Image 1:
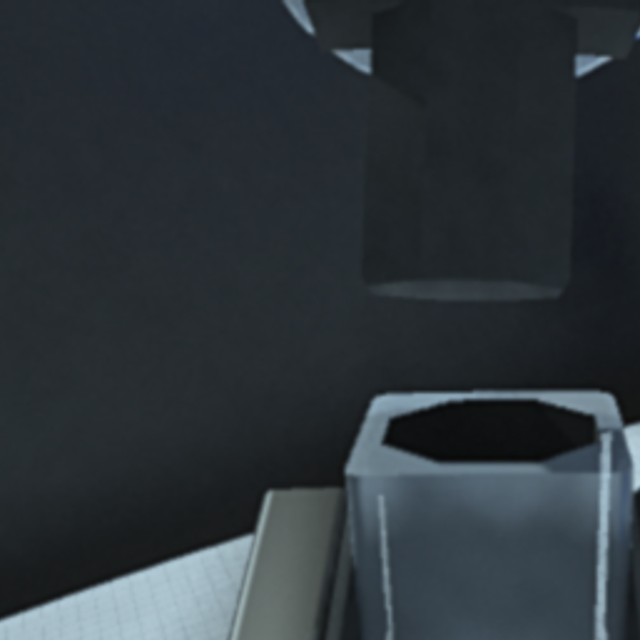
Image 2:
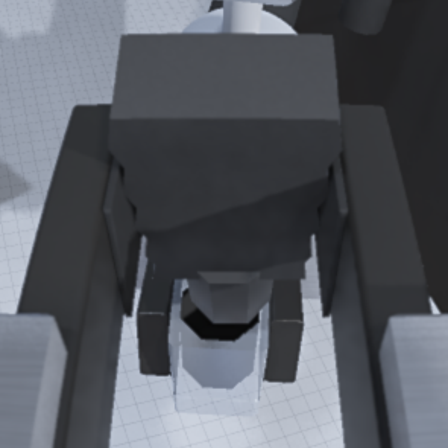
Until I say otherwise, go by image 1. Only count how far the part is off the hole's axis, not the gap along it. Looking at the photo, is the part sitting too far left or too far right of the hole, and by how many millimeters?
Too far left, 2 mm
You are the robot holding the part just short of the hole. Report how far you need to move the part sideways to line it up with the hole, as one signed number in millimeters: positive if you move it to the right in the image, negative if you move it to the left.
+2 mm
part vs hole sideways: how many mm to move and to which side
2 mm, right
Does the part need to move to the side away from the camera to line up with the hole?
No
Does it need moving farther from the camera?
No.
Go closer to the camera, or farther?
Closer.
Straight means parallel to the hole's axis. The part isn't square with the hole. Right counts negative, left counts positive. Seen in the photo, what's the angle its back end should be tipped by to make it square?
2°
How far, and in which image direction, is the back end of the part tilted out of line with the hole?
2° to the right
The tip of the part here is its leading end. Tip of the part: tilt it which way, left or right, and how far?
2° to the right
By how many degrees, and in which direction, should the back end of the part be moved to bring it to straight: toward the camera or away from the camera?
17°, toward the camera
